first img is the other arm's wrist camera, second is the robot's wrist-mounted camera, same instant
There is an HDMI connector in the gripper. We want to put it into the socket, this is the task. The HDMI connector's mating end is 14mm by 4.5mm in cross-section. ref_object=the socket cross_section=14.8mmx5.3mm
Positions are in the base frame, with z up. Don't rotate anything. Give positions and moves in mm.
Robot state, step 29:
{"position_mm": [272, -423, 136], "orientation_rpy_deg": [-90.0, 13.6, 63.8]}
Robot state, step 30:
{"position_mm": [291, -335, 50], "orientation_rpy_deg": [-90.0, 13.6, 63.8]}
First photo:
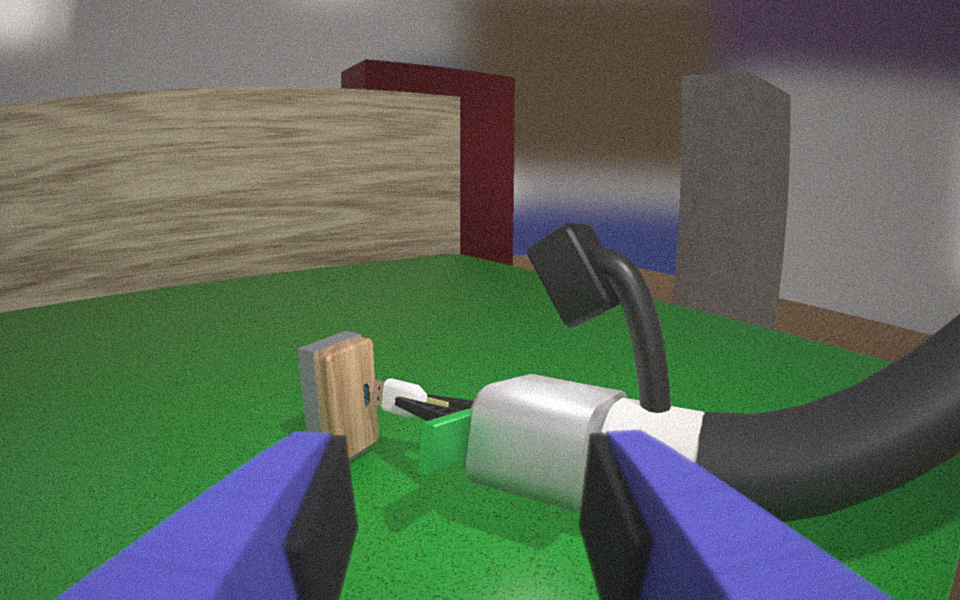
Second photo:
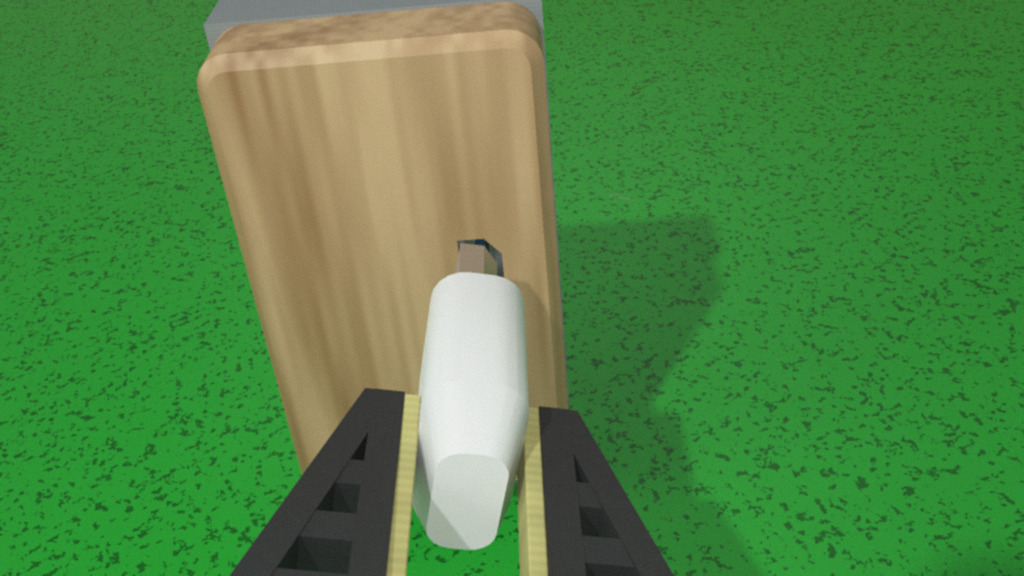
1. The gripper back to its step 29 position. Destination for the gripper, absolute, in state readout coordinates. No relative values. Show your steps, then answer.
Now at [291, -335, 50]
Move by [-19, -88, 86]
x: 291 - 19 = 272
y: -335 - 88 = -423
z: 50 + 86 = 136
Final answer: [272, -423, 136]
